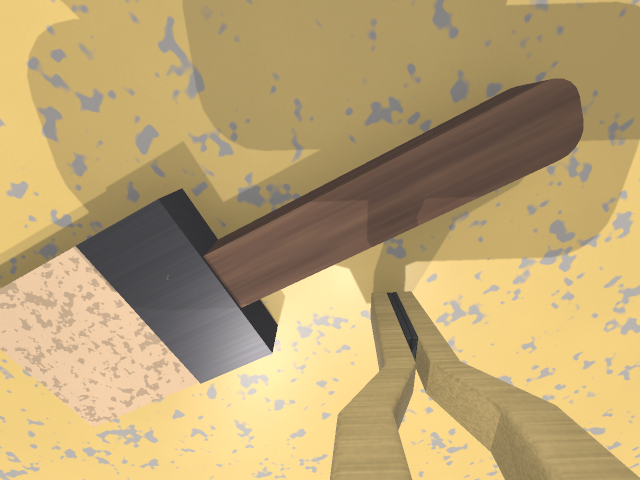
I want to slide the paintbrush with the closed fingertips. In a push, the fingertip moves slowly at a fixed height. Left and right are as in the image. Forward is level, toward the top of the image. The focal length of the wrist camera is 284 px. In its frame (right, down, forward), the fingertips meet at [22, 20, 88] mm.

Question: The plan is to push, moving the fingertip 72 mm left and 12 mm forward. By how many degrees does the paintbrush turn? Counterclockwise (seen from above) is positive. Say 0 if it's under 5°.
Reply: 0

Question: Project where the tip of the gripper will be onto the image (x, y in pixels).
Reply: [149, 271]

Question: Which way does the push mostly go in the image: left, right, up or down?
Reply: left
